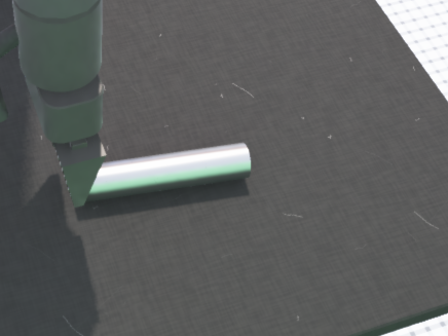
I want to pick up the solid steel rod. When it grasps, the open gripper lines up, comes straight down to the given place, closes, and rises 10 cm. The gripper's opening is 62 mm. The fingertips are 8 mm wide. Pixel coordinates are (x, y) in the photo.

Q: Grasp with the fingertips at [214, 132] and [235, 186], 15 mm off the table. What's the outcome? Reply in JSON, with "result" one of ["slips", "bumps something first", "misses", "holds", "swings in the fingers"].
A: {"result": "swings in the fingers"}
